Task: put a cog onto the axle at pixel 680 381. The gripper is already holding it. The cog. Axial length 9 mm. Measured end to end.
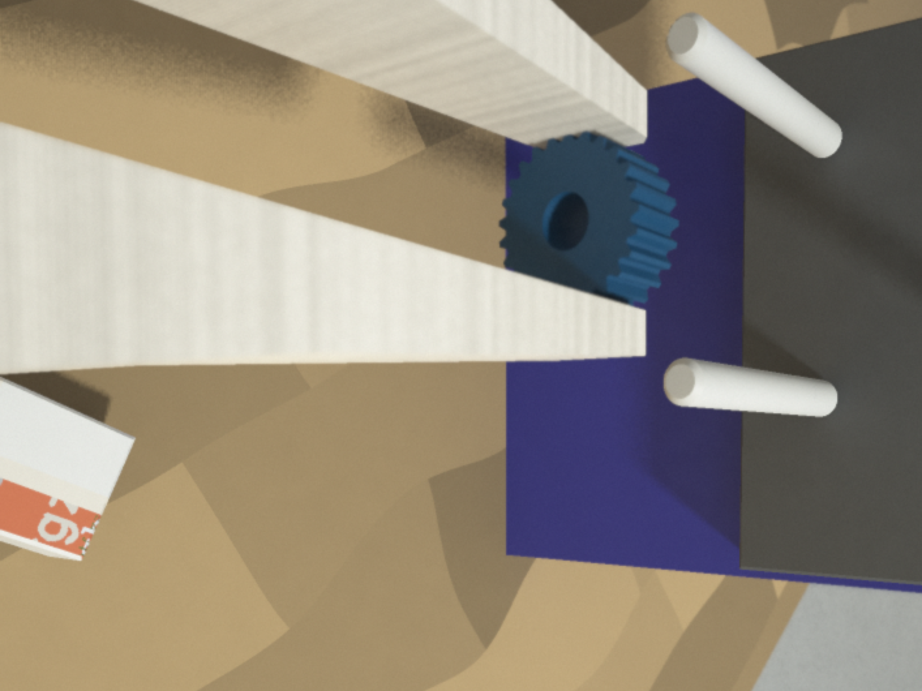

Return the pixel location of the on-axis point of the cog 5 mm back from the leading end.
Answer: (585, 228)

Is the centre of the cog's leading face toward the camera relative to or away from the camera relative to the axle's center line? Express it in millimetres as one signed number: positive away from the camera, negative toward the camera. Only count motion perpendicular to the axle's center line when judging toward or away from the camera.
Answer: 8

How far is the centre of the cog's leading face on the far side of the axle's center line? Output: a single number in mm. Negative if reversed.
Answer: 8

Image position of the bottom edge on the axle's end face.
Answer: (676, 398)

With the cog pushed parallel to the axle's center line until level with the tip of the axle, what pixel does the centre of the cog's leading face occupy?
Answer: (660, 253)

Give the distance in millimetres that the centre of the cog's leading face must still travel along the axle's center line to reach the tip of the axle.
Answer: 13 mm

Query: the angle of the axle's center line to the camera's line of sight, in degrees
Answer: 32°

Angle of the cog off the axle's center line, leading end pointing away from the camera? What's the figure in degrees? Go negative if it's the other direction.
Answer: 1

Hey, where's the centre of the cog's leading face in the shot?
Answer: (607, 235)
